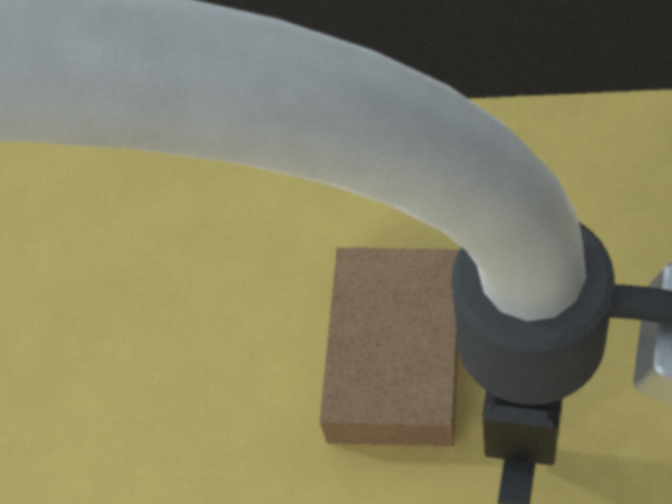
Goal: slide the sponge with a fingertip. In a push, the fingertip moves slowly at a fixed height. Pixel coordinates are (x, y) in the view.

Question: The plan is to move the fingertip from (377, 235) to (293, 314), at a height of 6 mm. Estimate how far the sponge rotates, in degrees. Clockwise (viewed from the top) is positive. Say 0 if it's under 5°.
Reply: -32
